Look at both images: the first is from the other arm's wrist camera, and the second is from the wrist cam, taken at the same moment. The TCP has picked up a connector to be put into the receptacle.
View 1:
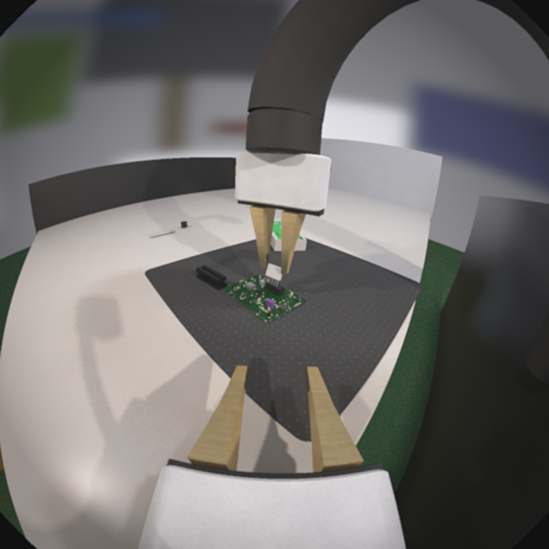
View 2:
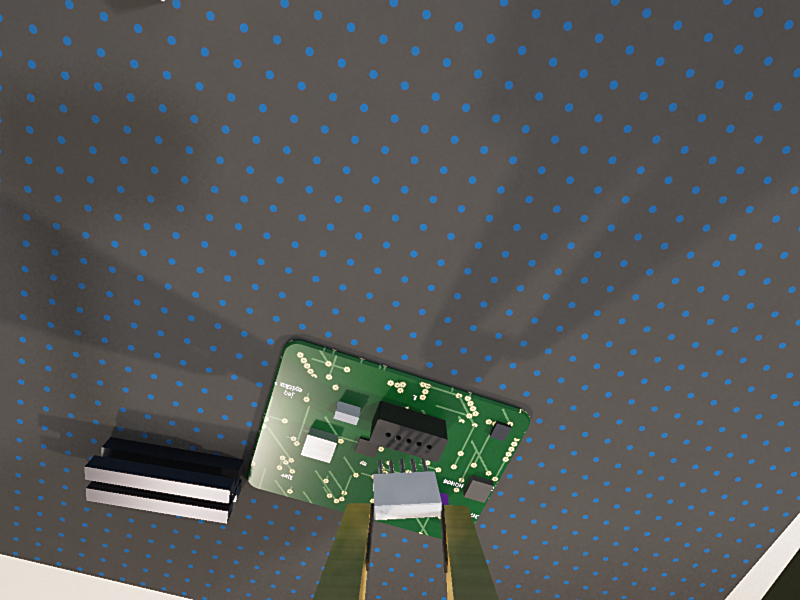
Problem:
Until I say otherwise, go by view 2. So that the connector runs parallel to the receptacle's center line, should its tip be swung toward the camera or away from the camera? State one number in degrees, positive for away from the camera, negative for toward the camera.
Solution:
-7
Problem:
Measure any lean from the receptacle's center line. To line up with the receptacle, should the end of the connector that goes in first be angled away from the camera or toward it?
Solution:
toward
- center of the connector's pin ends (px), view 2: [401, 460]
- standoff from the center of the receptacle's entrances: 2.5 mm
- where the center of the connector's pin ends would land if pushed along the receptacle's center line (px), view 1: [271, 285]
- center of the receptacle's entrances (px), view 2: [408, 441]
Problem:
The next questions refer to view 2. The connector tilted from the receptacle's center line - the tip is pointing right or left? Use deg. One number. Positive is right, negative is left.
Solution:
-6
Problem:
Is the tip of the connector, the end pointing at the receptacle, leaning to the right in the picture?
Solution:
No
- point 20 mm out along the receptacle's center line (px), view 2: [408, 487]
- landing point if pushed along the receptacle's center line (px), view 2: [401, 455]
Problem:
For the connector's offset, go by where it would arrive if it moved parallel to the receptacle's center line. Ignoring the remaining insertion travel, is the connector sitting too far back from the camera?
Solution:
Yes.
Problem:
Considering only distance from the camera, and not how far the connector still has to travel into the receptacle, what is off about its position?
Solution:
It is too far from the camera
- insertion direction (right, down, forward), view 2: [0.02, -0.38, 0.92]
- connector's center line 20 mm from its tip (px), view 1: [275, 269]
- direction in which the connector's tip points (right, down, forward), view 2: [-0.08, -0.27, 0.96]
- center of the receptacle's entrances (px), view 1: [275, 284]
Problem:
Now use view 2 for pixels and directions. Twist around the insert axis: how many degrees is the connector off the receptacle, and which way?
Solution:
19°, counterclockwise
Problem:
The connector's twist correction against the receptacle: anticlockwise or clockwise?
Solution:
The twist correction is clockwise.
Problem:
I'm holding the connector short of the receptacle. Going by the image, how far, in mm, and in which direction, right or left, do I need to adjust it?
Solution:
2.1 mm, right
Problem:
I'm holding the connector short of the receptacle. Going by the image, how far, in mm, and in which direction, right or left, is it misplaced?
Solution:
2.1 mm, left
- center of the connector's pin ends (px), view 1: [271, 284]
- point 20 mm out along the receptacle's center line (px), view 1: [276, 269]
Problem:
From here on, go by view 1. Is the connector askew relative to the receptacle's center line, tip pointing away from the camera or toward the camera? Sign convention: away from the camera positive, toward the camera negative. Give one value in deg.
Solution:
-4
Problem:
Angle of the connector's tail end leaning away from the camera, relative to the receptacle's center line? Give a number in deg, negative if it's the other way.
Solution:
4
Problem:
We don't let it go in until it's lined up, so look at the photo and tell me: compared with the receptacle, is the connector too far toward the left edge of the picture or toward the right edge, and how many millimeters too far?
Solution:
Toward the left edge, 4.4 mm
